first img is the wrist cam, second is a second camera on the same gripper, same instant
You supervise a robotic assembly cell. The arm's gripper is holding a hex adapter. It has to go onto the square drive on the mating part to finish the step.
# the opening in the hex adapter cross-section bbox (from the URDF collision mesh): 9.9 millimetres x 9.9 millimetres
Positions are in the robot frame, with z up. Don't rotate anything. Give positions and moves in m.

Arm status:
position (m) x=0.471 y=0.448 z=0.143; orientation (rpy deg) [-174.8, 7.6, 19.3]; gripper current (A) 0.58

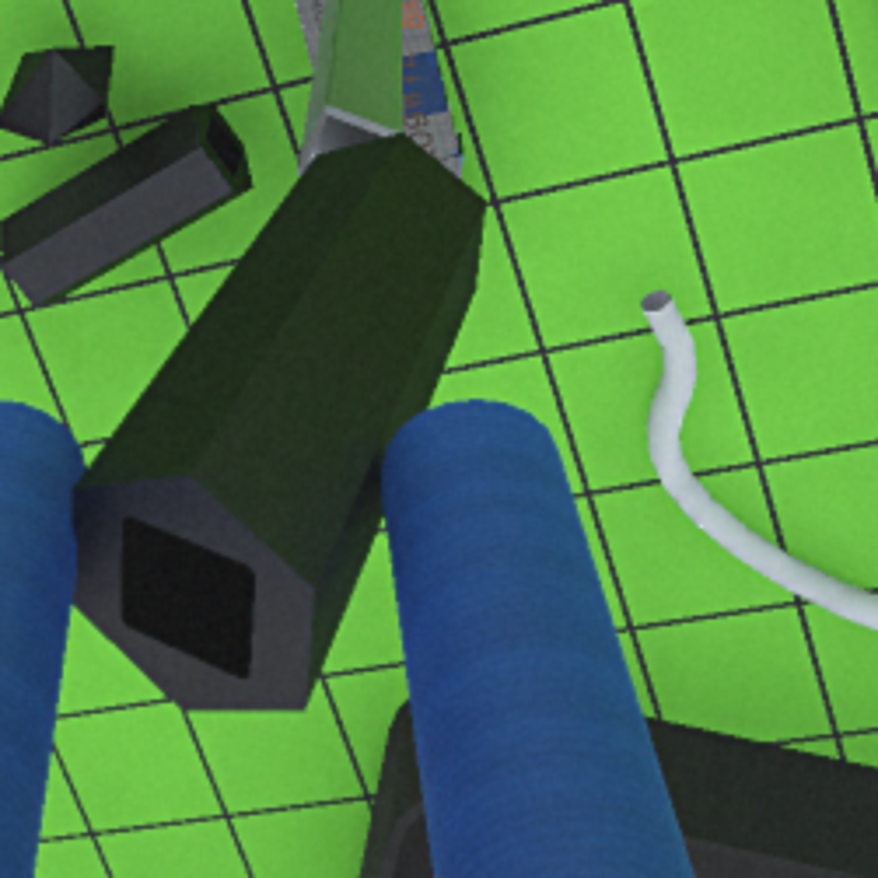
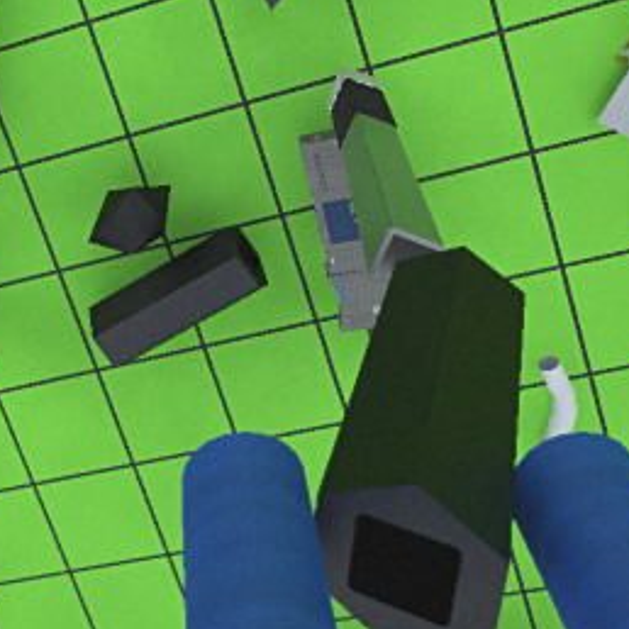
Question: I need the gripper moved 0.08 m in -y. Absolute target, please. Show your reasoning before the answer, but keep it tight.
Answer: Now at x=0.471 y=0.448 z=0.143
Move by x=0.000 y=-0.080 z=0.000
x: 0.471 + 0.000 = 0.471
y: 0.448 - 0.080 = 0.368
z: 0.143 + 0.000 = 0.143
Answer: x=0.471 y=0.368 z=0.143
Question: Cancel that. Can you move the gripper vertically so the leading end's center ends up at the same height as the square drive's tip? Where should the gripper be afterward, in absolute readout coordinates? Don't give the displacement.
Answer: x=0.471 y=0.448 z=0.133
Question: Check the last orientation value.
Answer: [-174.8, 7.6, 19.3]
